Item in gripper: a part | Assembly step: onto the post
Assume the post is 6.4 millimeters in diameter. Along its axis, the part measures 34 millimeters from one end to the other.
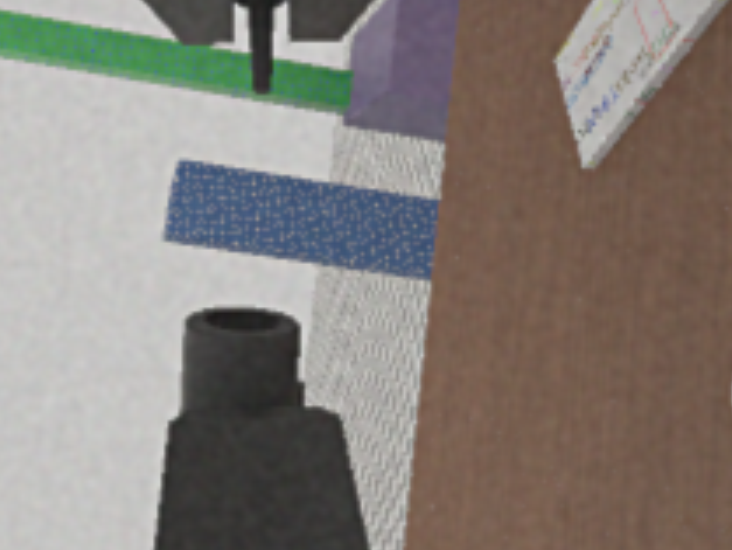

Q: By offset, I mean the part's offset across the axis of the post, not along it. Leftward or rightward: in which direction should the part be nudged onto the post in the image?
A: Rightward

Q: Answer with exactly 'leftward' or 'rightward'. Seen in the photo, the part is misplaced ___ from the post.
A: leftward

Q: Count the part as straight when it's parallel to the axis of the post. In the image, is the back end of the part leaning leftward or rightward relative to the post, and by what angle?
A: Leftward, 4°

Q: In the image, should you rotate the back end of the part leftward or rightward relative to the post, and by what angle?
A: Rightward, 4°

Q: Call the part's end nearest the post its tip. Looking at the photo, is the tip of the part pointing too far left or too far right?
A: It's pointing too far right.

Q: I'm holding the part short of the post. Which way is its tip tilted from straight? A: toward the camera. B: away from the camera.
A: A

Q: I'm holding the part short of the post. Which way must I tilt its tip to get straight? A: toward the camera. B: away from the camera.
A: B

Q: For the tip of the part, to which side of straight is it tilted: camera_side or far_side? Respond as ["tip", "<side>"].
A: ["tip", "camera_side"]
